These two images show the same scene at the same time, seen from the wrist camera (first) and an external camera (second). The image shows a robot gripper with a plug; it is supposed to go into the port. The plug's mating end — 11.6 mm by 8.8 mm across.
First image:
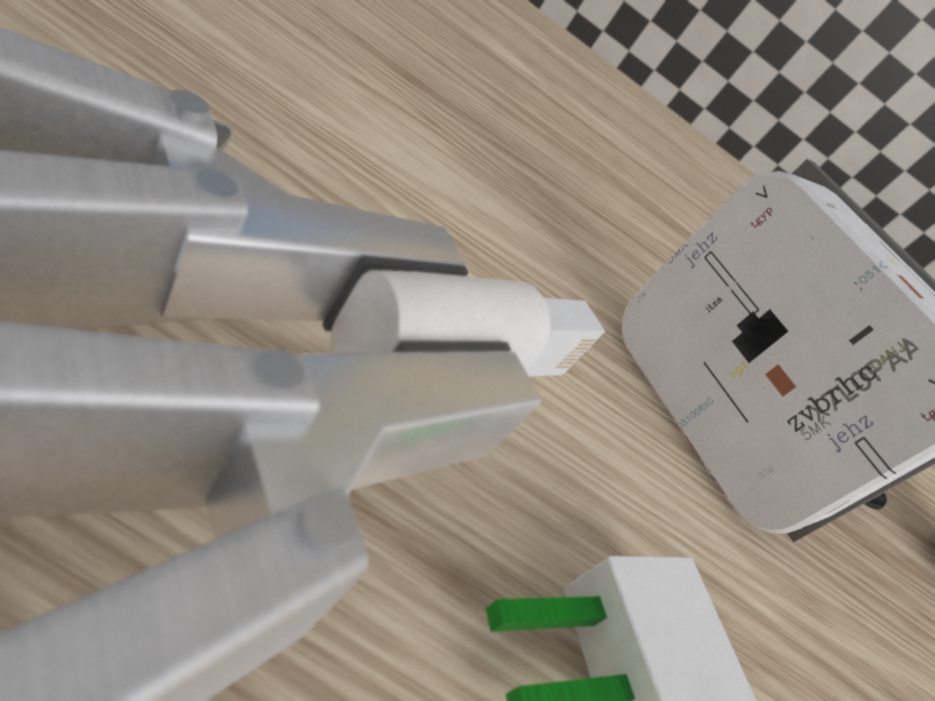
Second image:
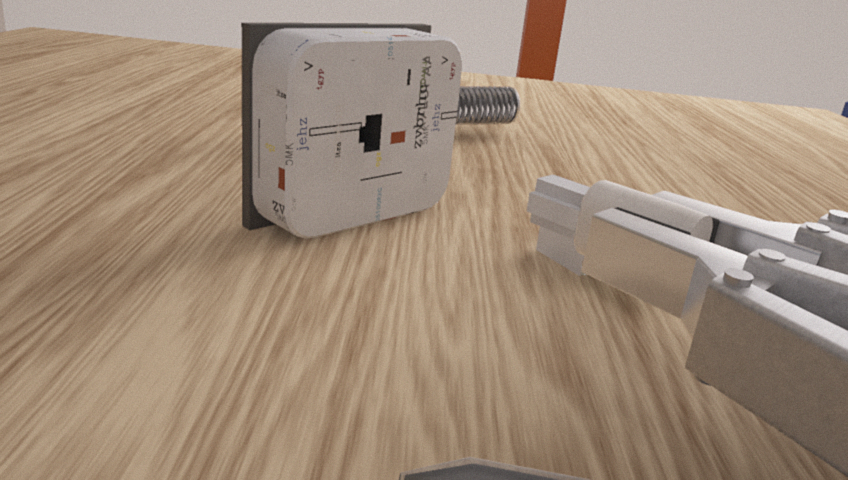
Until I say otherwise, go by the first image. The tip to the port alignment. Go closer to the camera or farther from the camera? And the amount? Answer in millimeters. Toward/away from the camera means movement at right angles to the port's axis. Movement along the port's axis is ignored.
0 mm

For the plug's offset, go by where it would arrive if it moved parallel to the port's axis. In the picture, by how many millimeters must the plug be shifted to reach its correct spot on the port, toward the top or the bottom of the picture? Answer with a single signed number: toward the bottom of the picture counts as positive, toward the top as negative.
-1 mm

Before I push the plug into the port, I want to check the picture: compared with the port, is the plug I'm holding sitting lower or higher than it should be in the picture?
lower

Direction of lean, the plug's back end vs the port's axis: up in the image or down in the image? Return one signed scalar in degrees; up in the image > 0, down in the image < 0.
0

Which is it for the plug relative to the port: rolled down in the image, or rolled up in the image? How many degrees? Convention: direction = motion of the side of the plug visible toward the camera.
0 deg

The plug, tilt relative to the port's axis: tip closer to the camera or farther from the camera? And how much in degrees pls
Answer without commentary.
0 deg

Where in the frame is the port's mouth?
(759, 336)

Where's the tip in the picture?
(574, 338)

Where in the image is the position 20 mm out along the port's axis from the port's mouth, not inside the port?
(714, 335)

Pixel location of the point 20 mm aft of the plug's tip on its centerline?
(486, 337)

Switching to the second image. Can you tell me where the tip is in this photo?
(540, 198)

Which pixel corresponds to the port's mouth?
(372, 133)

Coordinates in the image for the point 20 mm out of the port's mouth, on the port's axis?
(417, 149)

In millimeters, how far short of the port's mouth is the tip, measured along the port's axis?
65 mm

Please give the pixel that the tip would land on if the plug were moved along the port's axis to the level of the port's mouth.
(373, 136)

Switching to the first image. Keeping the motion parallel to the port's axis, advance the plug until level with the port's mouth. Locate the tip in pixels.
(757, 340)
